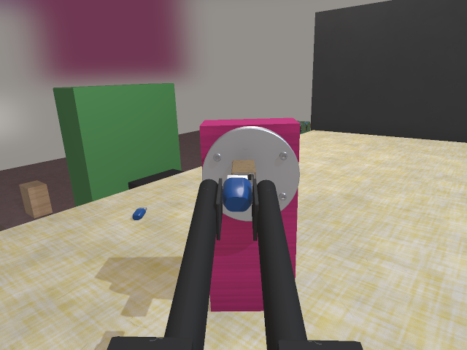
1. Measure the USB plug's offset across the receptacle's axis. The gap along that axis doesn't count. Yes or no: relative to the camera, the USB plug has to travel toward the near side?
No
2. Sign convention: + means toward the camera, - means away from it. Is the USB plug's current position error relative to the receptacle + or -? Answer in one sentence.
The error is +.
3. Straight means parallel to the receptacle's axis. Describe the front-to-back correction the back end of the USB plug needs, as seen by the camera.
Leaning toward the camera
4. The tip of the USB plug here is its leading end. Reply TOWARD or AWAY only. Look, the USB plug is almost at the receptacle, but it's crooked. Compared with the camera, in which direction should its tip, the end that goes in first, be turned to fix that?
AWAY
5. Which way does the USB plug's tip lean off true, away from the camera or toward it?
Toward
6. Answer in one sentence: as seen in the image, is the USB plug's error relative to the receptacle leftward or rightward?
Its error is leftward.
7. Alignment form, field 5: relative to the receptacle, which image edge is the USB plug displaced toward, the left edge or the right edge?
Left edge
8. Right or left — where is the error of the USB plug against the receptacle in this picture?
Left
